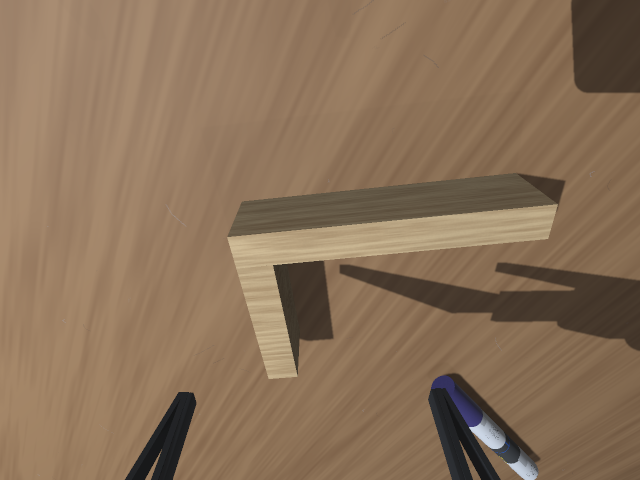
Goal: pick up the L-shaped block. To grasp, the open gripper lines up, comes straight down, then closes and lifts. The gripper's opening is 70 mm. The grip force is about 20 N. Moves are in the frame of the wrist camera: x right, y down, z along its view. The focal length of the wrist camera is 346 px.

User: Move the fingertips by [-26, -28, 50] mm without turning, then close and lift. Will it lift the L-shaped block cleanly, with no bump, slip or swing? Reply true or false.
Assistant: true

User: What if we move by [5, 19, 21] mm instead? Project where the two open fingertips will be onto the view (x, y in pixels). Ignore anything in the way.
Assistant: [231, 424] and [425, 421]

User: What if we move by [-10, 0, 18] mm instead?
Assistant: [186, 373] and [385, 370]

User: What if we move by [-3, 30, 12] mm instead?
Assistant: [199, 471] and [409, 468]

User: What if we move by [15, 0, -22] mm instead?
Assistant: [226, 437] and [521, 432]

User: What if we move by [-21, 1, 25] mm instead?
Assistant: [163, 367] and [350, 365]

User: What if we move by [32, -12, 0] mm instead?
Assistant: [301, 358] and [534, 355]

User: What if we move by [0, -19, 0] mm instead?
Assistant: [195, 332] and [428, 329]
